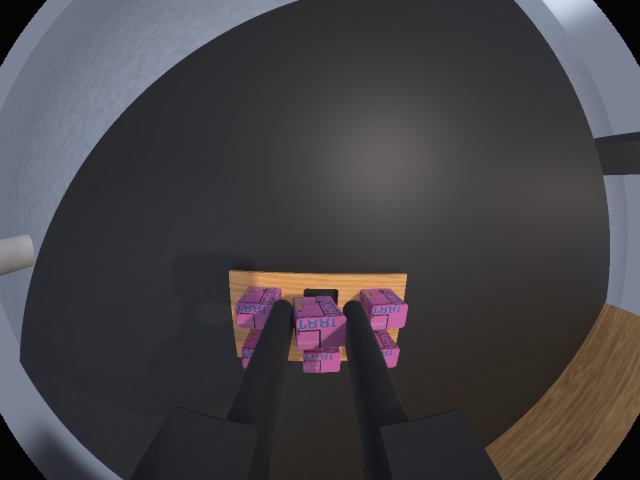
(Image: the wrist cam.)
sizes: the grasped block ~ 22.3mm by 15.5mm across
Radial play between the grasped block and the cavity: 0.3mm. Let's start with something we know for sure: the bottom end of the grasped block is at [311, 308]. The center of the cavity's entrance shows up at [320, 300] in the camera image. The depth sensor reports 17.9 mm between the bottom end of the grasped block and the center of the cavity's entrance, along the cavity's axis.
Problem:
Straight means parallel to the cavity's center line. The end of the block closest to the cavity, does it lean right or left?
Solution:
It leans left.

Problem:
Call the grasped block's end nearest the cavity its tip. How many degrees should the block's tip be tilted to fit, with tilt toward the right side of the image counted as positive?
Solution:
7°

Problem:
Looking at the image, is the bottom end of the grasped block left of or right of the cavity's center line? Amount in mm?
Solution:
6 mm left

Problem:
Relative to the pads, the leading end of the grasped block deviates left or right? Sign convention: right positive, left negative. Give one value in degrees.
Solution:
-9

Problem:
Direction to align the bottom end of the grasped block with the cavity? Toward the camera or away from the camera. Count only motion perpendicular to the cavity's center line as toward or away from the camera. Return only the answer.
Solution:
away

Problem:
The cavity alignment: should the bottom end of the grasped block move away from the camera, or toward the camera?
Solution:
away

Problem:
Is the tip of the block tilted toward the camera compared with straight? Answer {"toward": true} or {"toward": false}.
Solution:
{"toward": false}

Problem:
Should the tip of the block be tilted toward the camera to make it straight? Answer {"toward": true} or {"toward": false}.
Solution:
{"toward": true}
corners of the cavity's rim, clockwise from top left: [303, 288], [338, 289], [337, 311], [303, 310]
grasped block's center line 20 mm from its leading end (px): [317, 321]
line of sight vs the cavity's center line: 23 degrees
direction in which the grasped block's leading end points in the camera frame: [-0.16, -0.04, 0.99]
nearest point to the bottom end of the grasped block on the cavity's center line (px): [322, 311]
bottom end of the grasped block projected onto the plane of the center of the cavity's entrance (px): [311, 297]
